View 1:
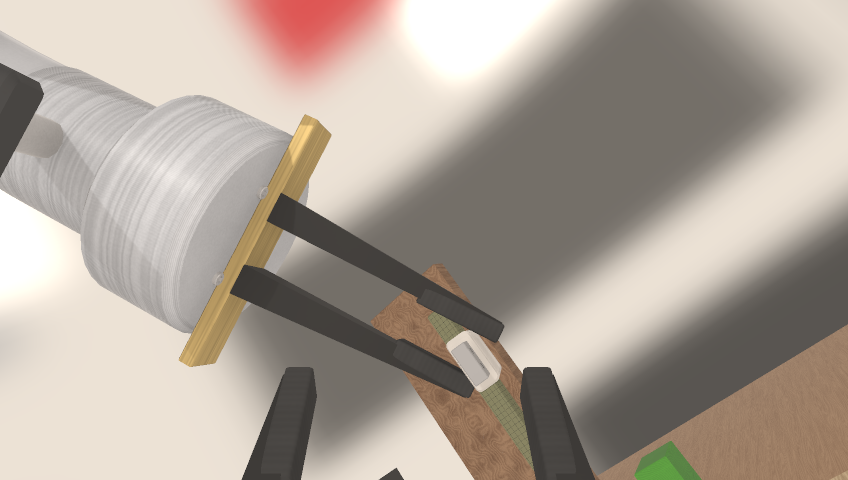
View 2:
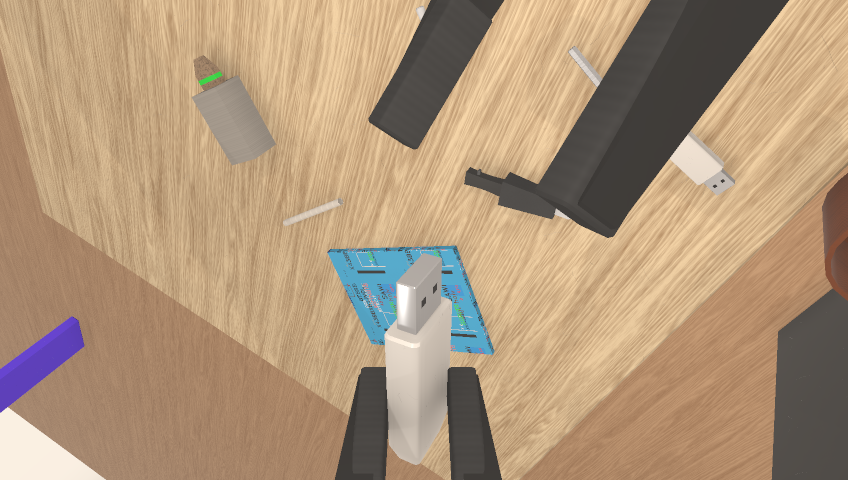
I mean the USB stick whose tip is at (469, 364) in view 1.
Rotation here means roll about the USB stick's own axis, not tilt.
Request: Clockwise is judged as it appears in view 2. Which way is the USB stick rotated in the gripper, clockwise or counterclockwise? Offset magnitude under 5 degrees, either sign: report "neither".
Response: Clockwise
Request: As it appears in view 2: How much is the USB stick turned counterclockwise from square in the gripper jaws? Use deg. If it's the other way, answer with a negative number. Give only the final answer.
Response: -27
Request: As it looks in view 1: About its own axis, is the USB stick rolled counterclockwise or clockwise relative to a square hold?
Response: Clockwise
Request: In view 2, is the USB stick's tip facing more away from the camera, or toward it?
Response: Toward
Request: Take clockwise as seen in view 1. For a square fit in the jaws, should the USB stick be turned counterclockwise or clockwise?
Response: Counterclockwise
